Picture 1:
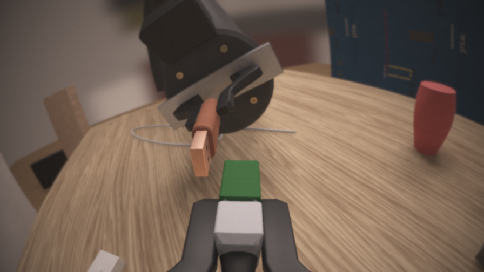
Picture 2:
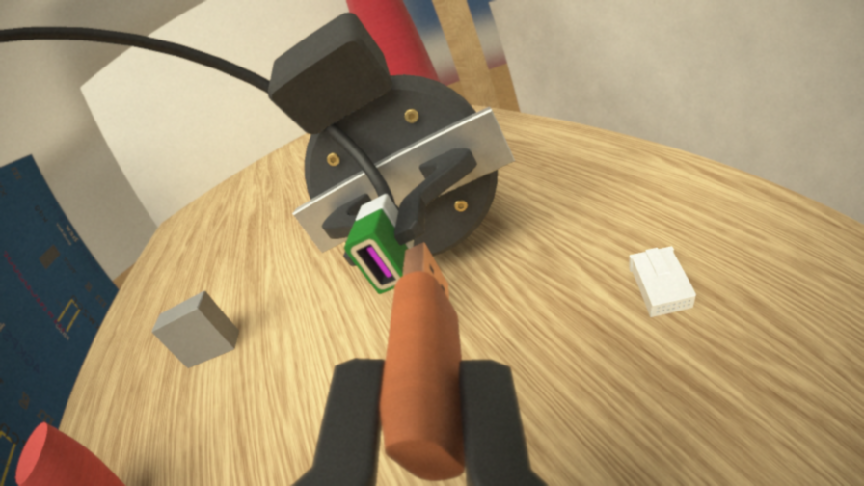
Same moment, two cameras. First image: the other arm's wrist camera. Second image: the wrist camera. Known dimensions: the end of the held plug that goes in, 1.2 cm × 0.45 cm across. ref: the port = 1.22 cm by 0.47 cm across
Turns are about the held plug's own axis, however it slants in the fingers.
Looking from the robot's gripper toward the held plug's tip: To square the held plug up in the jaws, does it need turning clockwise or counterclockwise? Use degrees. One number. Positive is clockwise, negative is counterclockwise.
27
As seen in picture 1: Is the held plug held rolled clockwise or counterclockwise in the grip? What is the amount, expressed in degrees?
Clockwise, 27 degrees
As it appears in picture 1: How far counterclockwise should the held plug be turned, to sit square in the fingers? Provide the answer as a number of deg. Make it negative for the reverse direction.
27
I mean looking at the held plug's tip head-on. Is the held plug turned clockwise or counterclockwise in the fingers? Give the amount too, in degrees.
Clockwise, 27 degrees
